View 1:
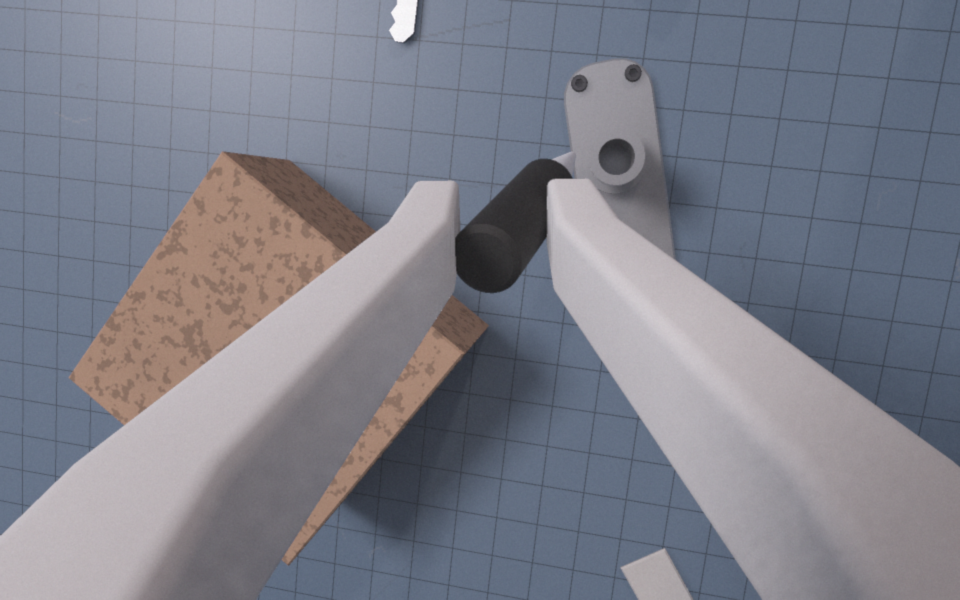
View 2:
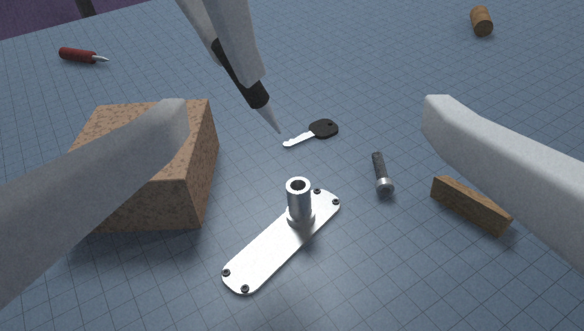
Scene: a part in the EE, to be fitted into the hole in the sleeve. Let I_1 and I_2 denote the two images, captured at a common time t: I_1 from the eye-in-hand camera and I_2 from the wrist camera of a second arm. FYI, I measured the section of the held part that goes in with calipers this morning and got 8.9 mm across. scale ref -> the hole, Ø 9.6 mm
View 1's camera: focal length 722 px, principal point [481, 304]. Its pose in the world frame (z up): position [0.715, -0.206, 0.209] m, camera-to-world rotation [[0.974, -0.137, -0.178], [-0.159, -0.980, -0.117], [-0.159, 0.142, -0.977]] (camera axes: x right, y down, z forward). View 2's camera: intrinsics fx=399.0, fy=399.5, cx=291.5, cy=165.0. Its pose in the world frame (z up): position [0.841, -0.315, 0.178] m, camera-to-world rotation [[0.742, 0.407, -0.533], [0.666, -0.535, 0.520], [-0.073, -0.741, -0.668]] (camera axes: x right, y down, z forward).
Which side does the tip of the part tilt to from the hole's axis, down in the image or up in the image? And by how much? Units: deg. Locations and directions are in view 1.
18 degrees up
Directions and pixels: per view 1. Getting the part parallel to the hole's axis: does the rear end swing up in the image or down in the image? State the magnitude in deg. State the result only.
18 degrees up
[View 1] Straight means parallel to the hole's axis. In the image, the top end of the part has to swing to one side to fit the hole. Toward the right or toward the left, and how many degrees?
Toward the right, 10°
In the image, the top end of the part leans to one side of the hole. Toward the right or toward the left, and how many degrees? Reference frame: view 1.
Toward the left, 10°
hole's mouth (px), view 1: [616, 156]
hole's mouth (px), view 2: [297, 185]
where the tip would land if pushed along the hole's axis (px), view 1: [576, 163]
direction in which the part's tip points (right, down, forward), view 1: [0.32, -0.44, 0.84]
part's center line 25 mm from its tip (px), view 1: [544, 189]
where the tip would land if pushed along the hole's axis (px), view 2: [285, 177]
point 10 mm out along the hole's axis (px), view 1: [617, 154]
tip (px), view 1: [572, 155]
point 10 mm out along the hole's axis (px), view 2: [296, 172]
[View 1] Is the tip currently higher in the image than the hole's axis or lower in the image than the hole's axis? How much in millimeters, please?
1.5 mm lower
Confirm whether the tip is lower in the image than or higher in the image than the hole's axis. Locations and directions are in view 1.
lower
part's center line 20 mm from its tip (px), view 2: [263, 106]
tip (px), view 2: [279, 132]
